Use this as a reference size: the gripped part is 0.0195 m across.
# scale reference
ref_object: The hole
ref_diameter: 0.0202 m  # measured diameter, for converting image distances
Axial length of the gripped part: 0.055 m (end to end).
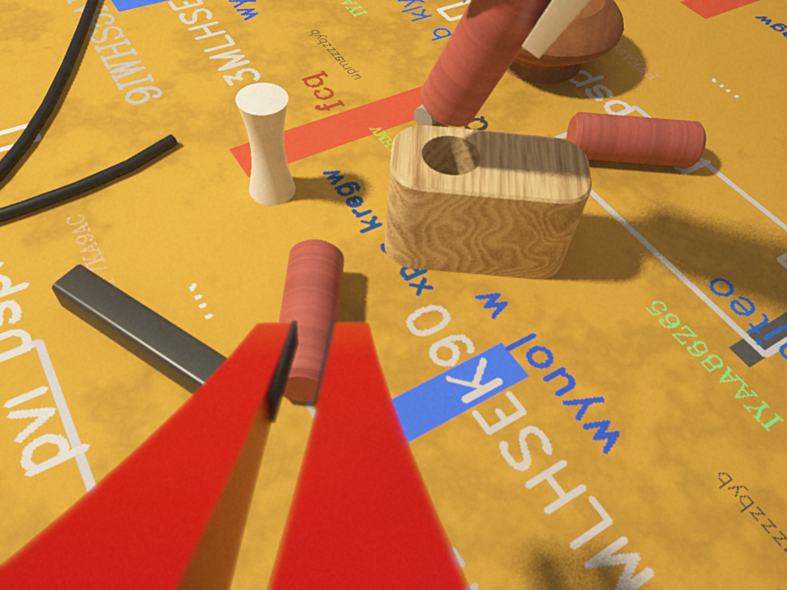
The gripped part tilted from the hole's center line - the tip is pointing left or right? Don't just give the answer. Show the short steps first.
Tip at (444,107)
30 mm back along its center line: (490,35)
If it were straight, that would be at (457,21)
The difference has a component of 34.5 px right
At about 3.47 px/mm, that's 34.5 / 3.47 = 9.9 mm
Its upper end leans asin(9.9 / 30) = 19° that way, so its tip points left
=> Left

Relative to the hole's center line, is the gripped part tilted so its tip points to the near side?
No

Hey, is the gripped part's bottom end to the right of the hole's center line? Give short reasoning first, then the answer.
Tip at (444,107), hole at (451,155)
Gap along the axis ≈ 16.4 mm
Pushed straight in, it lands at (439,147)
Its miss has a component of 13.0 px left
Scale that way ≈ 2.93 px/mm
Offset = 13.0 / 2.93 = 4.4 mm
=> No

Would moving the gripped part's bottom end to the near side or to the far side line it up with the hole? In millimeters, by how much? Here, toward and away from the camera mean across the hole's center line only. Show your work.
Tip at (444,107), hole at (451,155)
Gap along the axis ≈ 16.4 mm
Pushed straight in, it lands at (439,147)
Its miss has a component of 5.8 px to the far side
Scale that way ≈ 1.93 px/mm
Offset = 5.8 / 1.93 = 3.0 mm
=> Near side, 3.0 mm
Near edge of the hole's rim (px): (448,174)
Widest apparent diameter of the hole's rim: 59 px
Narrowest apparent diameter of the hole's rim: 39 px
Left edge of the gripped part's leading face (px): (423,98)
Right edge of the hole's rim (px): (480,159)
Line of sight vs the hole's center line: 50 deg
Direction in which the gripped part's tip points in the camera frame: [-0.38, 0.48, 0.79]
